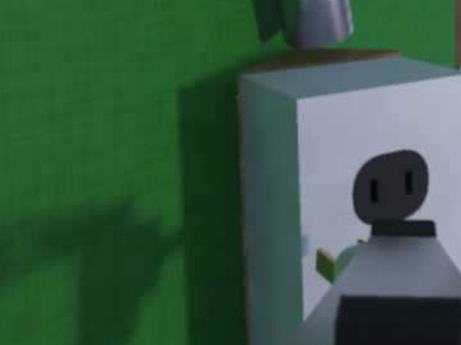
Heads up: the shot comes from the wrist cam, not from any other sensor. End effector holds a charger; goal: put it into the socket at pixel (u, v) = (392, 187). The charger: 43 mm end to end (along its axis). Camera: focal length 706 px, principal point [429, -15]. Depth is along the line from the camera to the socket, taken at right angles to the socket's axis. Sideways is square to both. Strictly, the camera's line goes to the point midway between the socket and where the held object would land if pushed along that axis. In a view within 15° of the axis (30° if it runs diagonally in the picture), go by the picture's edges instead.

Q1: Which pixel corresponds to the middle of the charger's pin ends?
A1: [338, 254]

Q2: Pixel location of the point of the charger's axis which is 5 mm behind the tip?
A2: [346, 260]

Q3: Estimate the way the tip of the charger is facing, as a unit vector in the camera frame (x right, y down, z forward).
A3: [-0.56, -0.04, 0.83]

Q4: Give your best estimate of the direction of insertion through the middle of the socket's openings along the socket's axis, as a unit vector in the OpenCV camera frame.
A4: [-0.56, -0.04, 0.83]

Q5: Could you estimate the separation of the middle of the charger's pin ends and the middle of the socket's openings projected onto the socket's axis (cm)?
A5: 1.08

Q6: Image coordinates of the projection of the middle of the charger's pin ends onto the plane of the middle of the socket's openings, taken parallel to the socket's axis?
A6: [322, 241]

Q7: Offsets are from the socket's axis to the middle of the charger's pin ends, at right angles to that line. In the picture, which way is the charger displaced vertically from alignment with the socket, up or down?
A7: Down

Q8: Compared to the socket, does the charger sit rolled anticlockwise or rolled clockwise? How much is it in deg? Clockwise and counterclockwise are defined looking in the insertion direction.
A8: 4° clockwise

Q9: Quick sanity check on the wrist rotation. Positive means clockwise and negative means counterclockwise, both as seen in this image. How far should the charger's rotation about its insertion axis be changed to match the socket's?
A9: -4°

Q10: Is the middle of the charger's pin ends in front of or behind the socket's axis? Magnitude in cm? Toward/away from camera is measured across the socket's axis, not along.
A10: 1.17 cm in front

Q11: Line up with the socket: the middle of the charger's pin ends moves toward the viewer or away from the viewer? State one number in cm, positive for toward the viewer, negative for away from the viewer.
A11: -1.17
